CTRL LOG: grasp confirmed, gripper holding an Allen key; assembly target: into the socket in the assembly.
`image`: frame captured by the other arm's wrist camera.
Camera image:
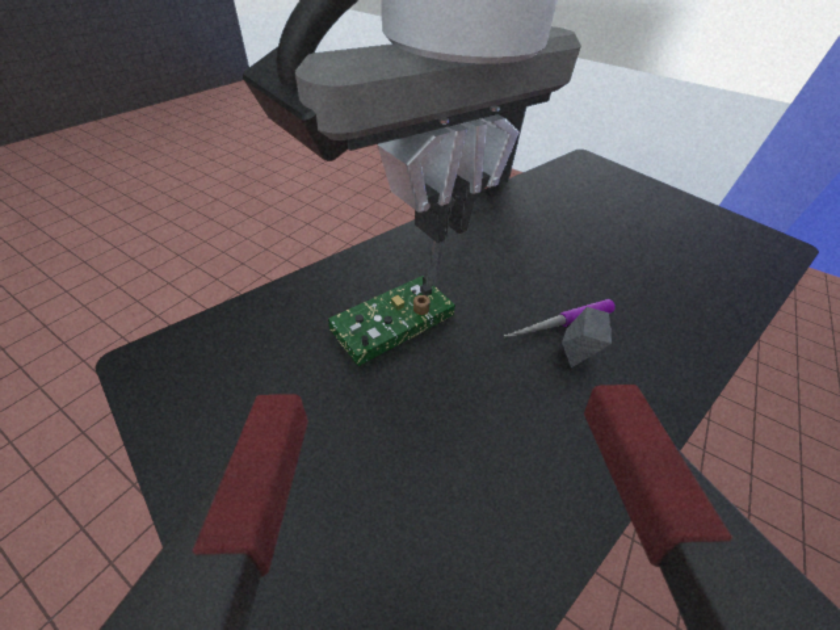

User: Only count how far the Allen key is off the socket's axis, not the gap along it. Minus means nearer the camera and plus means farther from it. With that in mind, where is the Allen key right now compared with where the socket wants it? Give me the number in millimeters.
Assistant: +3.3 mm
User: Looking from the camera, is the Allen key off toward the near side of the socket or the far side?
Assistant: Far side
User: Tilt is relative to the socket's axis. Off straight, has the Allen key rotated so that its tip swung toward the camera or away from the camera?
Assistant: Away from the camera
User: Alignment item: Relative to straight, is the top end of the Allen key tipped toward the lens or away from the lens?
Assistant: The top end is tipped 5° toward the lens.
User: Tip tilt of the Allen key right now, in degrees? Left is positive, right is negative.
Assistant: +4°
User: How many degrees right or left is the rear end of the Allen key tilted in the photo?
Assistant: 4° right.
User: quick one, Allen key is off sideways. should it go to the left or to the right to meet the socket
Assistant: to the left
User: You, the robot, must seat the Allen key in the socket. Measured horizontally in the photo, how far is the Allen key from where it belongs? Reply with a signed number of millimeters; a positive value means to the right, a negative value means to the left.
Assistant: +5.0 mm
